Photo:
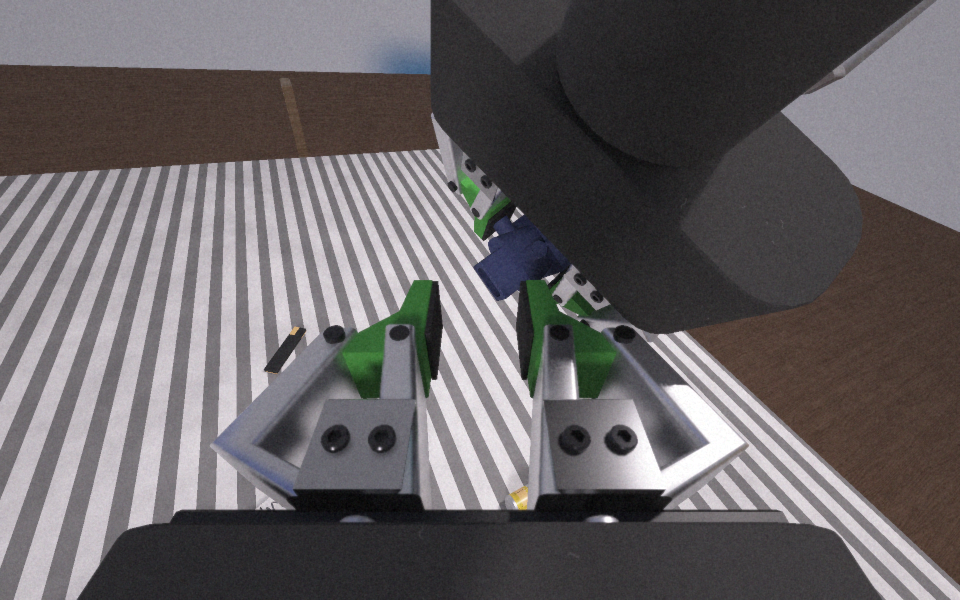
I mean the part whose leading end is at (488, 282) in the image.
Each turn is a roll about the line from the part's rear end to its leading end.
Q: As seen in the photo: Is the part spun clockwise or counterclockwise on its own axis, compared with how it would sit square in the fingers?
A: clockwise
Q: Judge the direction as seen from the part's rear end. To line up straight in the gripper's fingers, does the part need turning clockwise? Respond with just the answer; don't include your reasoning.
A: yes
